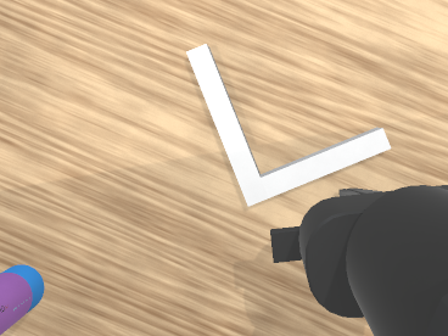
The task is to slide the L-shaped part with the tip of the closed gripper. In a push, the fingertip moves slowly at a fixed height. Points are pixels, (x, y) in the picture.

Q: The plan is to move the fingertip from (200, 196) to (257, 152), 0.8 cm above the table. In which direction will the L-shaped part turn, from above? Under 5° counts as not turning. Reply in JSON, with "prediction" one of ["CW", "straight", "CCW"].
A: {"prediction": "straight"}
